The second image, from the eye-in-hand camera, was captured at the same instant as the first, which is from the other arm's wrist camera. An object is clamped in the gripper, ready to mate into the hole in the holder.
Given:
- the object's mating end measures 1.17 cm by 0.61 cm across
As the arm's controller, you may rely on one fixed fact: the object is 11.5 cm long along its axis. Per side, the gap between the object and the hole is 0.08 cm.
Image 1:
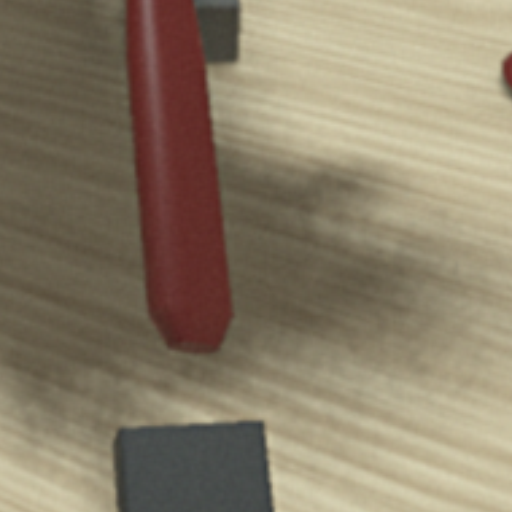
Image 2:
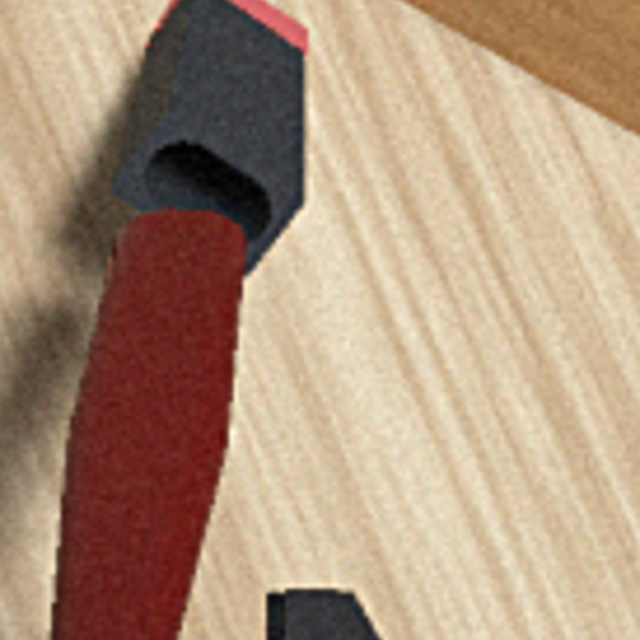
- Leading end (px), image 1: [194, 348]
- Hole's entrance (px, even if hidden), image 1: [186, 433]
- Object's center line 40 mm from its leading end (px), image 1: [164, 41]
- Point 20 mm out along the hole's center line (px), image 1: [170, 263]
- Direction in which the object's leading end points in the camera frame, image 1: [0.07, 0.92, -0.39]
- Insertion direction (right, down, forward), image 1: [0.07, 0.92, -0.38]
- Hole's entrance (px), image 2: [208, 194]
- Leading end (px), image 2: [184, 227]
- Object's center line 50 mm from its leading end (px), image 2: [129, 546]
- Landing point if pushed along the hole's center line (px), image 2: [190, 186]
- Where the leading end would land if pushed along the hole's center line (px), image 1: [202, 432]
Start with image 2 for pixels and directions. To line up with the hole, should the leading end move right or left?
Right
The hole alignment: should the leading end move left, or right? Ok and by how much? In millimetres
Right, 1.8 mm
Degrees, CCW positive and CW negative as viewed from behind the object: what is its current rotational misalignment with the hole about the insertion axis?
36°
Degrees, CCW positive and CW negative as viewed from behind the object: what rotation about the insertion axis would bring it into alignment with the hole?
-36°
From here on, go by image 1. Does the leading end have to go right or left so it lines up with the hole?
Left
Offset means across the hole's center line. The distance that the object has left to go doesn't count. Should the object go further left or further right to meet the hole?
left
